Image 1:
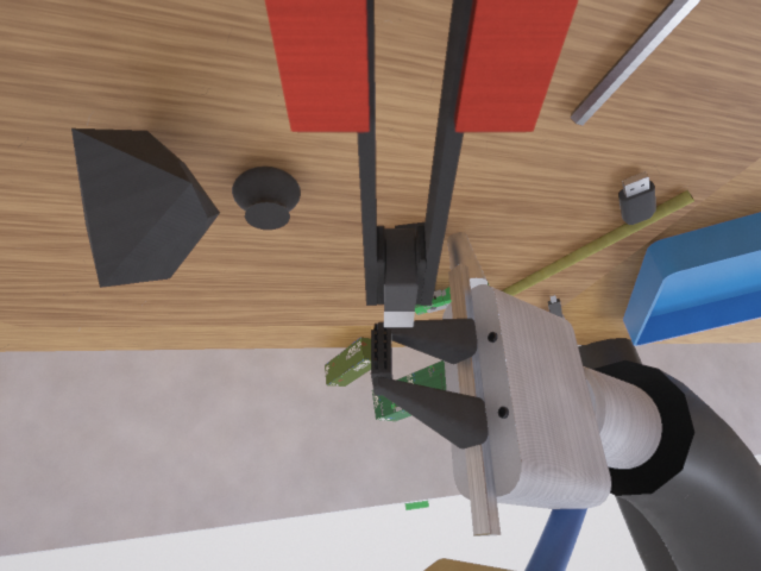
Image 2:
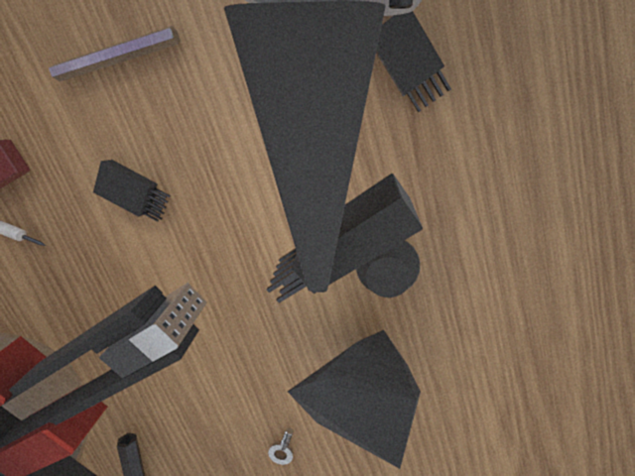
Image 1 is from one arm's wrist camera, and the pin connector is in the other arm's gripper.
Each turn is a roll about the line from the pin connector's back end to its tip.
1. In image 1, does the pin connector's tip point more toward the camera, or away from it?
toward
